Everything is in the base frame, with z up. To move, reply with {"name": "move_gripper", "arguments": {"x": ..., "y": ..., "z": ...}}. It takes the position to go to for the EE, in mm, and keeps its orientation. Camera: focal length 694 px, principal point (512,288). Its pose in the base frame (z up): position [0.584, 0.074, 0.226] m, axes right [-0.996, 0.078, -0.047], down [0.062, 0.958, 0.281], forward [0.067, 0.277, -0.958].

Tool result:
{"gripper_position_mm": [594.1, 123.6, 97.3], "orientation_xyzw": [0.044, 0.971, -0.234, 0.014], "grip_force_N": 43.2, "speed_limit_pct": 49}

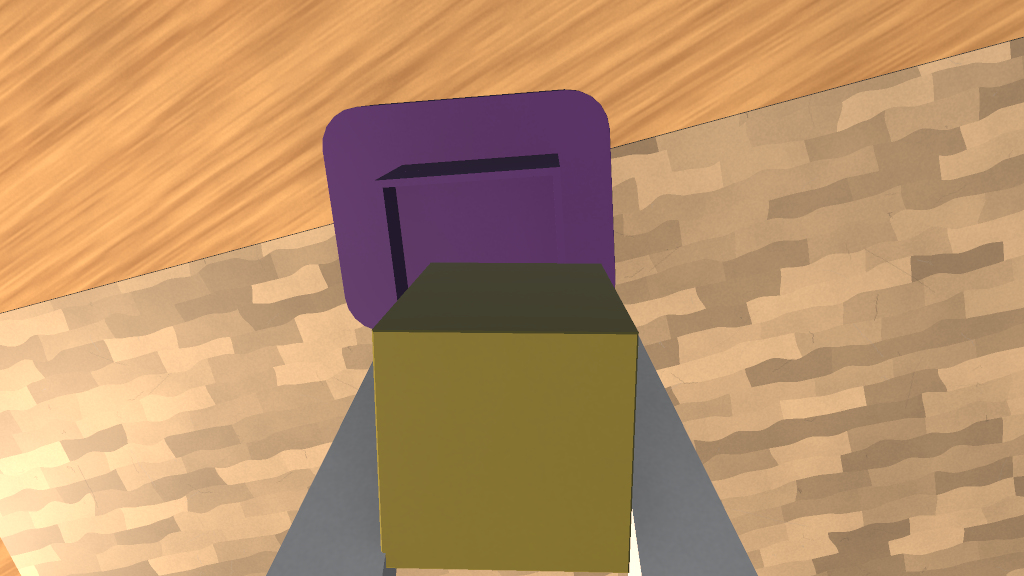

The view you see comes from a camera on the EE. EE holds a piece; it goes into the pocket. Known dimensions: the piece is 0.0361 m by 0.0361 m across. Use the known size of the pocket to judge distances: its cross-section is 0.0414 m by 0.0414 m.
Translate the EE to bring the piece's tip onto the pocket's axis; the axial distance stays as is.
{"name": "move_gripper", "arguments": {"x": 604.5, "y": 111.6, "z": 97.3}}
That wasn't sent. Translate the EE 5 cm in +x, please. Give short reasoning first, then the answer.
Now at [594.1, 123.6, 97.3]
Move by [50.0, 0.0, 0.0]
x: 594.1 + 50.0 = 644.1
y: 123.6 + 0.0 = 123.6
z: 97.3 + 0.0 = 97.3
Answer: {"name": "move_gripper", "arguments": {"x": 644.1, "y": 123.6, "z": 97.3}}
